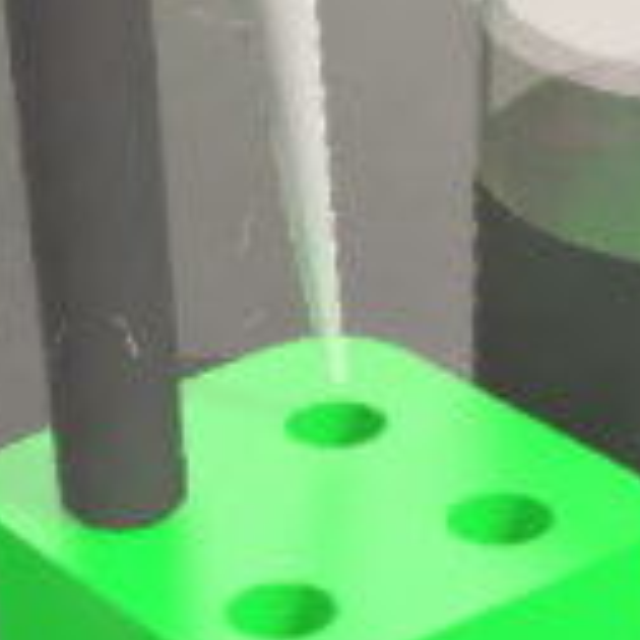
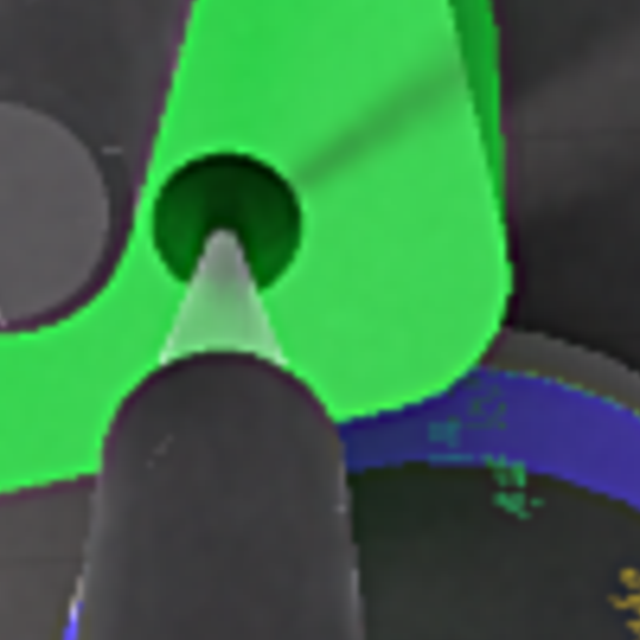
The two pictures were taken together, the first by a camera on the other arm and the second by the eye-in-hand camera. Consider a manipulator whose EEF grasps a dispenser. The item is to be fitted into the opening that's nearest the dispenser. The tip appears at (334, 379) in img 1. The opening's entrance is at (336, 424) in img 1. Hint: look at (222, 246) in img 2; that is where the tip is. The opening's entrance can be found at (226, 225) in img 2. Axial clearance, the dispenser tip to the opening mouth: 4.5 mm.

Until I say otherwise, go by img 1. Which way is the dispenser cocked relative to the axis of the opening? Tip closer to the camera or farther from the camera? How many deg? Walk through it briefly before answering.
If it were straight, the dispenser would be seen about 64° from end-on
It's seen about 65° from end-on
Its rear end leans 65 - 64 = 1° farther from the camera, so its tip points closer to the camera
Answer: 1° closer
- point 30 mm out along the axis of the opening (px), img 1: (325, 98)
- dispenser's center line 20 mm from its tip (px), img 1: (300, 164)
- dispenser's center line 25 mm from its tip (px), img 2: (222, 335)
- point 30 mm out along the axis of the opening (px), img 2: (196, 383)
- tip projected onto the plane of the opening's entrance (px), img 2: (226, 225)
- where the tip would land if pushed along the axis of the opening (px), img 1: (336, 424)
